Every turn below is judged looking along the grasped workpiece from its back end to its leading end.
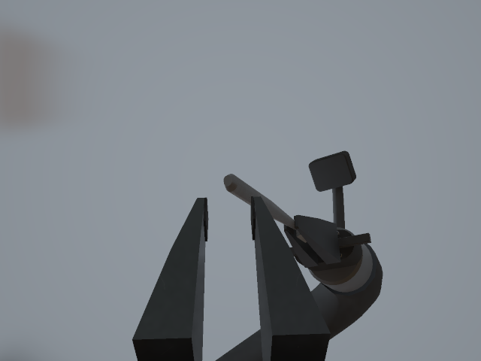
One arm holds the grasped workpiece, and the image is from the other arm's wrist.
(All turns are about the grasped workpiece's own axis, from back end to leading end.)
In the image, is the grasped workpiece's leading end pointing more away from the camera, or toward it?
toward
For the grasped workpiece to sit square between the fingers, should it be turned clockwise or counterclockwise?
counterclockwise
